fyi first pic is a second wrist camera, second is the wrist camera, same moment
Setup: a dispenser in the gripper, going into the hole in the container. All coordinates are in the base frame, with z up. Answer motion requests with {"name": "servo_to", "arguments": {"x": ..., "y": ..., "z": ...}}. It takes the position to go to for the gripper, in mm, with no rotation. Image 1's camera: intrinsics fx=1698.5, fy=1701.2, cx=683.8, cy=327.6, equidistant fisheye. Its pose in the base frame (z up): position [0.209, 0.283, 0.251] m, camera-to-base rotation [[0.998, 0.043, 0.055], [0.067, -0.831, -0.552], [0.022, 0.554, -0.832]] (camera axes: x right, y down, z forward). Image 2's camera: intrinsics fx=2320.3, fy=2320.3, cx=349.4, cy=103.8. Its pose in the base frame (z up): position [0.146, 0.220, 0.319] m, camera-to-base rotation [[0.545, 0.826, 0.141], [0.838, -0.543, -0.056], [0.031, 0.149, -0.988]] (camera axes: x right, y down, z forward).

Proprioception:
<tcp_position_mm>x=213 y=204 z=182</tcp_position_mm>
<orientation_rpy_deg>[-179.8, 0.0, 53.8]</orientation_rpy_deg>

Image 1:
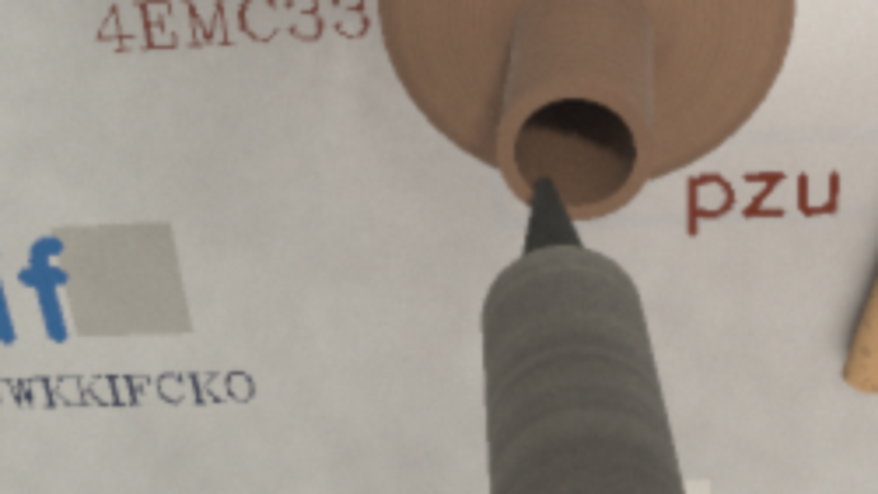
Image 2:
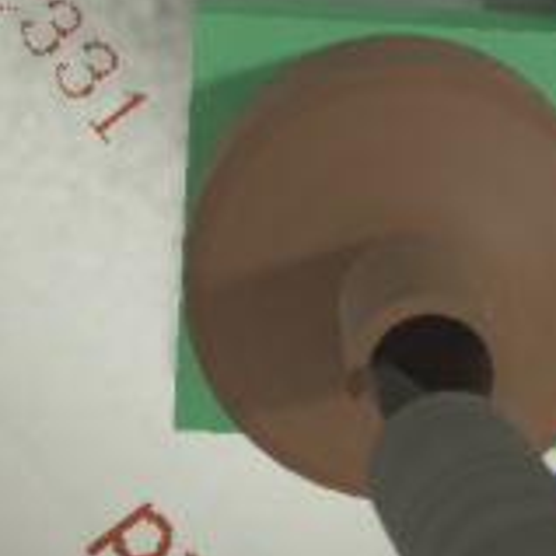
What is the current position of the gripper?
x=213 y=204 z=182

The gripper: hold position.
{"name": "servo_to", "arguments": {"x": 213, "y": 204, "z": 182}}

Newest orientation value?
[-179.8, 0.0, 53.8]
